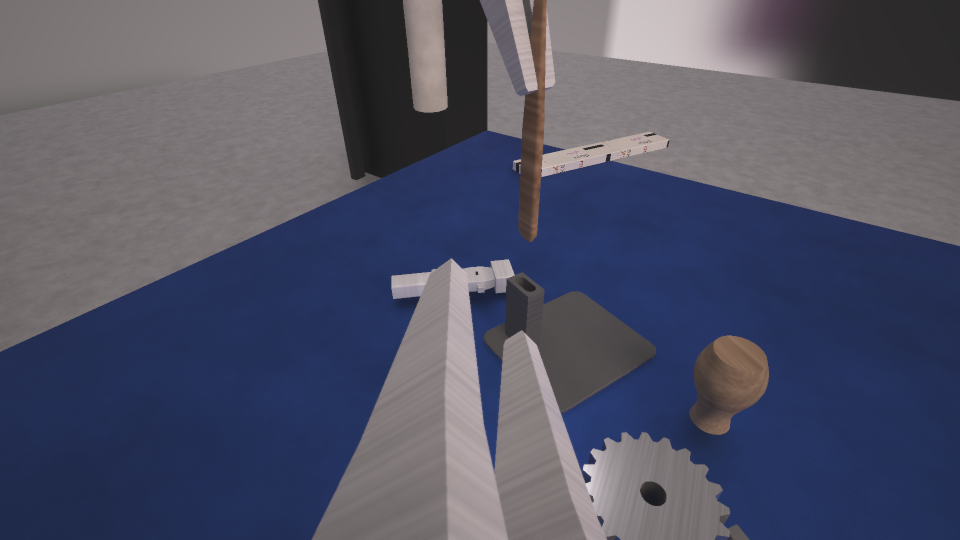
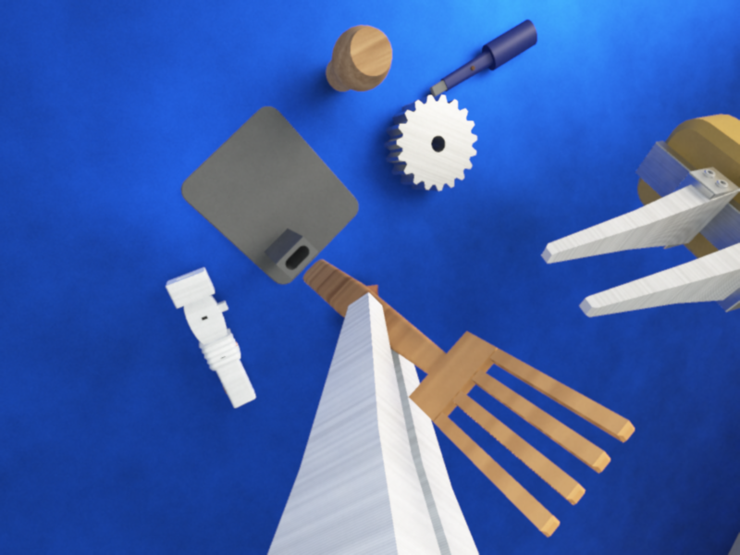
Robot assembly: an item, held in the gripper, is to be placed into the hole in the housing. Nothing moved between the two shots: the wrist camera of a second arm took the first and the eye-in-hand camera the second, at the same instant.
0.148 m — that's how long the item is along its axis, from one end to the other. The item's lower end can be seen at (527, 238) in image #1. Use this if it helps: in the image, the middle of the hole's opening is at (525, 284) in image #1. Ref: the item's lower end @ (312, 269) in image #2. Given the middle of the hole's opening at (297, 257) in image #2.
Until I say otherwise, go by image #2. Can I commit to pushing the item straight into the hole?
Yes. It's lined up and straight, so slide it straight in.
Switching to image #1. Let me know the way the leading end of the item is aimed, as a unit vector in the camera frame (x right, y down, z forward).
[0.01, 0.81, 0.58]
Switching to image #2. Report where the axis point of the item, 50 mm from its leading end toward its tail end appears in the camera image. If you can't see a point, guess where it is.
(348, 296)
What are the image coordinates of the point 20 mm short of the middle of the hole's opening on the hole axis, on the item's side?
(306, 264)
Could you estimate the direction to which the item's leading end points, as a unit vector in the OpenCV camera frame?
[-0.37, -0.20, 0.91]
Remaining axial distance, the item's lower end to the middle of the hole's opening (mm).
30 mm
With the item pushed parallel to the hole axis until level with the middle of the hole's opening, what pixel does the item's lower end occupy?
(298, 258)
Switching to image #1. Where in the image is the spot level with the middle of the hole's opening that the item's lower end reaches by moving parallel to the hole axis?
(524, 284)
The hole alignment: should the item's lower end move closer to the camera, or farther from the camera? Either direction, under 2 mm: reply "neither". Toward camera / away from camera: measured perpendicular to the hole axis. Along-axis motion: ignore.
neither
